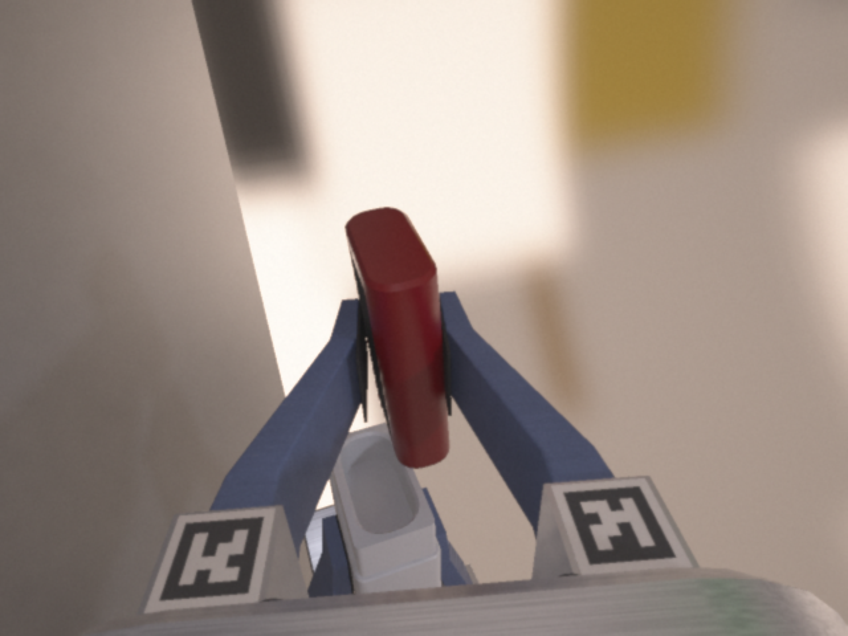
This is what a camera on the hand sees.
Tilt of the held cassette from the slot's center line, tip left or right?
right
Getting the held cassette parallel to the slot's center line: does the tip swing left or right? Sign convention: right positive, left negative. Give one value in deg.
-3
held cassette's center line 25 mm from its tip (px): [404, 364]
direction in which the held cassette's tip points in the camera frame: [0.09, 0.76, 0.64]
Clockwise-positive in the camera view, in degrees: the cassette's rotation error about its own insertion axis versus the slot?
4°
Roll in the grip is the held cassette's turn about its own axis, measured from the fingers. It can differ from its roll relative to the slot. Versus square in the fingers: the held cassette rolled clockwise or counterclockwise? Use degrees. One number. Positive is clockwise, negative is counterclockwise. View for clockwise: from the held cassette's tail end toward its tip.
-12
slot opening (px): [376, 477]
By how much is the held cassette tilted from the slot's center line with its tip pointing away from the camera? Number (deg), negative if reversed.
5
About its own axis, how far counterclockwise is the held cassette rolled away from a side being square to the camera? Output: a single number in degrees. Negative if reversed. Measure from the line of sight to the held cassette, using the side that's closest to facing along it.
9
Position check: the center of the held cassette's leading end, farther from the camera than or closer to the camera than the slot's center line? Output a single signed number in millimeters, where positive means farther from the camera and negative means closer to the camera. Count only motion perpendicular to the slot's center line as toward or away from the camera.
5.9
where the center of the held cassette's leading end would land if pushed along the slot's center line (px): [414, 459]
